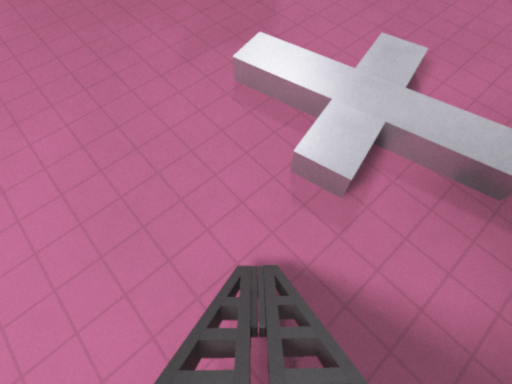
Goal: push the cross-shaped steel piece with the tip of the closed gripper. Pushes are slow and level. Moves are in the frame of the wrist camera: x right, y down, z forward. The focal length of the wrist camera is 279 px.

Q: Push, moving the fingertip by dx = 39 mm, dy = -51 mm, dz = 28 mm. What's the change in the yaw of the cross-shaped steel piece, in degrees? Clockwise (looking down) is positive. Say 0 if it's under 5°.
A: 0
